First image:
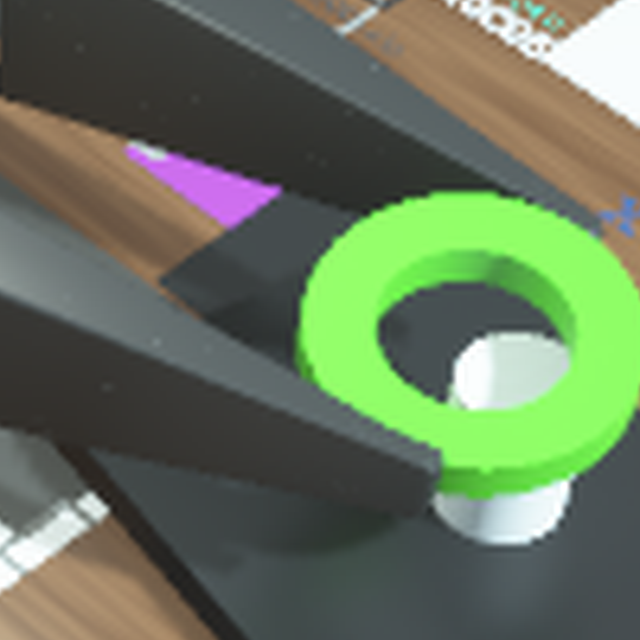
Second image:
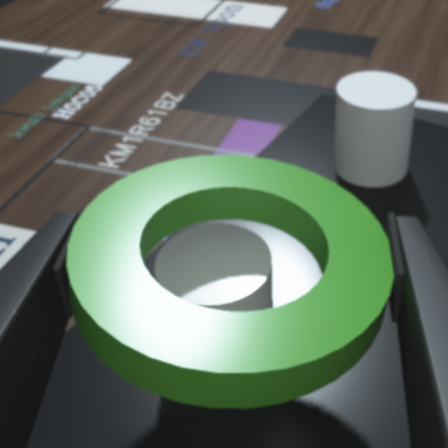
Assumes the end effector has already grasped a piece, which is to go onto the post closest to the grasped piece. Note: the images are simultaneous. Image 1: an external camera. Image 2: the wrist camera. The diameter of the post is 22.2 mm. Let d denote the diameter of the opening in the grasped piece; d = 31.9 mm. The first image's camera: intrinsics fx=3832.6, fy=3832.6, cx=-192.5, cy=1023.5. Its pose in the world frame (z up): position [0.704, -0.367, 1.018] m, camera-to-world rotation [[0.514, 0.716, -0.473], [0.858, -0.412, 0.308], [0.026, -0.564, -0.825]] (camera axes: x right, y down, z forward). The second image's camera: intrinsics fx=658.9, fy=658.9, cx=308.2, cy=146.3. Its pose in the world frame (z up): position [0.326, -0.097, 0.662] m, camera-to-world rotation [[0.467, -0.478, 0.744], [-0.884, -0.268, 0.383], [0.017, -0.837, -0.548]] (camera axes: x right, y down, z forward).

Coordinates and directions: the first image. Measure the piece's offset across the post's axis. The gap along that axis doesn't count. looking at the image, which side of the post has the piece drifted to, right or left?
left
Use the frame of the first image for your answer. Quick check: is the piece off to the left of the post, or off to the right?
It's off to the left.
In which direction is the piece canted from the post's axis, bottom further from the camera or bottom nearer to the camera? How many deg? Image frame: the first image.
further, 6 degrees
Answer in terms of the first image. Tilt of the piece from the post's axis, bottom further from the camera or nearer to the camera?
further
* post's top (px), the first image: [524, 383]
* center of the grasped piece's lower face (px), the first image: [468, 360]
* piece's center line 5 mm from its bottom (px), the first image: [472, 340]
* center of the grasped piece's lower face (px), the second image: [233, 276]
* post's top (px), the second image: [214, 261]
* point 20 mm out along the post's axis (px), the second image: [206, 175]
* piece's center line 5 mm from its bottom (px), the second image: [235, 254]
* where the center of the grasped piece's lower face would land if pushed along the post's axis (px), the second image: [234, 294]
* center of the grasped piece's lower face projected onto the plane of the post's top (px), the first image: [463, 380]
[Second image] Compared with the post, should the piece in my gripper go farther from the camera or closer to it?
It should go farther from the camera.
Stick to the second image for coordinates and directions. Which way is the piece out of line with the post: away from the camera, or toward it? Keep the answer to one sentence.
It is out of line toward the camera.
